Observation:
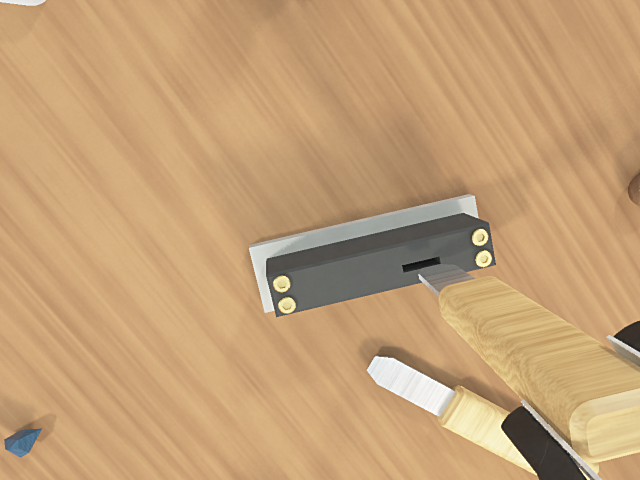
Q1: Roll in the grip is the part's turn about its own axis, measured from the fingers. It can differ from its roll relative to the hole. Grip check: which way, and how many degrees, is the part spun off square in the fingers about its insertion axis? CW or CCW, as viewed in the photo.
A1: CW 26°
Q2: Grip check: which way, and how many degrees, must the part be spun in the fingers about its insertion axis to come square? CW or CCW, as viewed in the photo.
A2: CCW 26°
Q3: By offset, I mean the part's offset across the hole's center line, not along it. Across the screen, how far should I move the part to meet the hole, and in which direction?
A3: 2.6 mm to the left
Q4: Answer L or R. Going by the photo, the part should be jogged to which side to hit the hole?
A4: L
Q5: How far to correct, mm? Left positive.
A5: 2.6 mm
